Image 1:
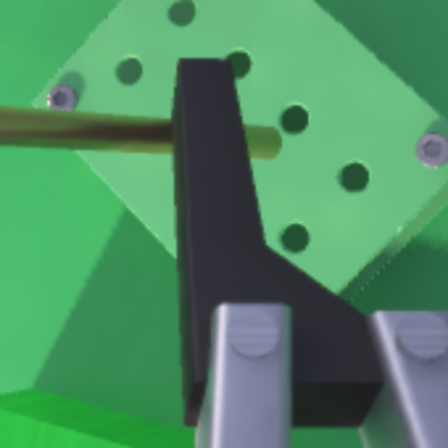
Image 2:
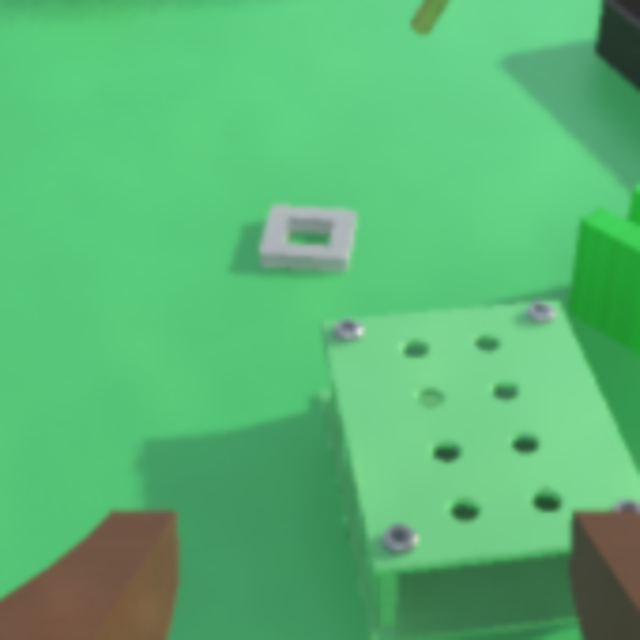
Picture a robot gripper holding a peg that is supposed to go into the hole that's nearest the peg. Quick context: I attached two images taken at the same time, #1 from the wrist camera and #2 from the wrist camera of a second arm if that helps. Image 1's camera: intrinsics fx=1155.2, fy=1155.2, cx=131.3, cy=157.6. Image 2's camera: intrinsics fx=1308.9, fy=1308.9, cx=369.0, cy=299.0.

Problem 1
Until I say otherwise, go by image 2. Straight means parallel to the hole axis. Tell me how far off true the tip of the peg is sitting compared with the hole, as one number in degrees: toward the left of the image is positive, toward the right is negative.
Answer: 24°

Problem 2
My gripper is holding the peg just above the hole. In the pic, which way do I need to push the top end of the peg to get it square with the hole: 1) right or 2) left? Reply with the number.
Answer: 2

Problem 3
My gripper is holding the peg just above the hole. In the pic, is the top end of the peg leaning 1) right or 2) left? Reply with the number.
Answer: 1

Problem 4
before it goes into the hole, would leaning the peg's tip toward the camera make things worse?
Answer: no

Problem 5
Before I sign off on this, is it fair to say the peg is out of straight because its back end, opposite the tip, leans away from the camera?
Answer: No

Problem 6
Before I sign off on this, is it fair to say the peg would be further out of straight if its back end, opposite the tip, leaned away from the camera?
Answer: No

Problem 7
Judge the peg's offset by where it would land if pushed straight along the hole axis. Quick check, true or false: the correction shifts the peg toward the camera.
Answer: True

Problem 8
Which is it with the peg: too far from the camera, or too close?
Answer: Too far from the camera, 3.4 mm.

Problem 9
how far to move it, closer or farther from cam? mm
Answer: closer, 3.4 mm

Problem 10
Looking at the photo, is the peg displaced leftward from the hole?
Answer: Yes
